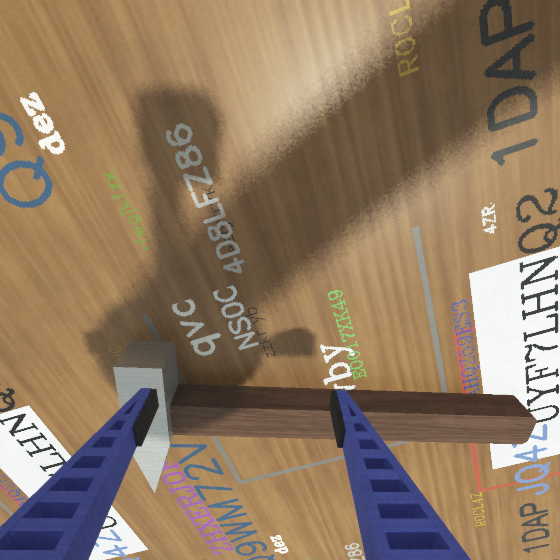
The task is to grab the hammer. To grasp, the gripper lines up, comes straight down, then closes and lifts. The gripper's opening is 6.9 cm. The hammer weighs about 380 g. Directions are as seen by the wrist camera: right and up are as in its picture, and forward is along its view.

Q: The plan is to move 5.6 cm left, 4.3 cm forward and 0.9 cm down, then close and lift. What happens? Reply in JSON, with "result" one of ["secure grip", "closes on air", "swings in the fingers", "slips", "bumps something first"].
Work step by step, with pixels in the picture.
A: Open fingertips: [81, 384] and [212, 386]
Their height above the table: 1.9 cm
Way in: clear.
The fingers overlap it by 0.5 cm from their tips.
Width at the pads: 2.3 cm
Once gripped, the pads press on it head-on.
Weight: about 380 g
Center of mass: [179, 408], 2.7 cm horizontally from the middle of where it's gripped
The pads can hold that.
Answer: {"result": "secure grip"}

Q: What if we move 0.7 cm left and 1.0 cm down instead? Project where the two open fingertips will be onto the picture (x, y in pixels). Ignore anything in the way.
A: [140, 422] and [312, 423]

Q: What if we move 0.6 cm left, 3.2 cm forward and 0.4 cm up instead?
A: [168, 366] and [307, 368]
